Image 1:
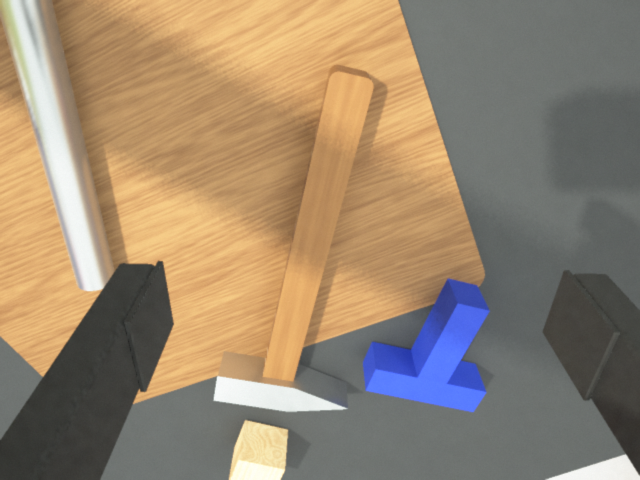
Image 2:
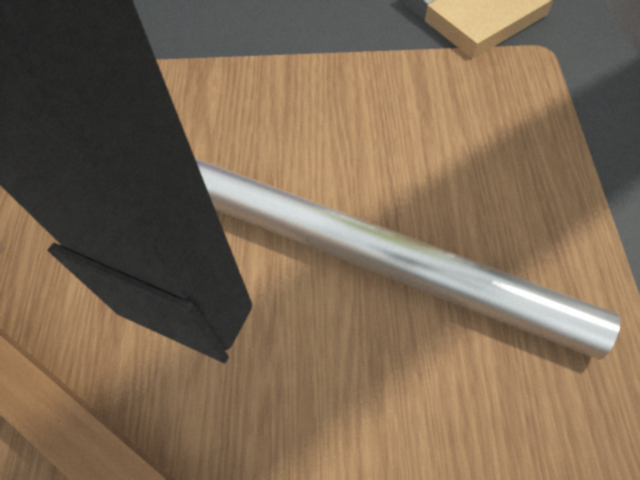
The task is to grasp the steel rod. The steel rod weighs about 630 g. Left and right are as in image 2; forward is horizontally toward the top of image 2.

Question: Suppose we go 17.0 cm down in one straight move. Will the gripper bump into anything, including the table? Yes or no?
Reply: Yes
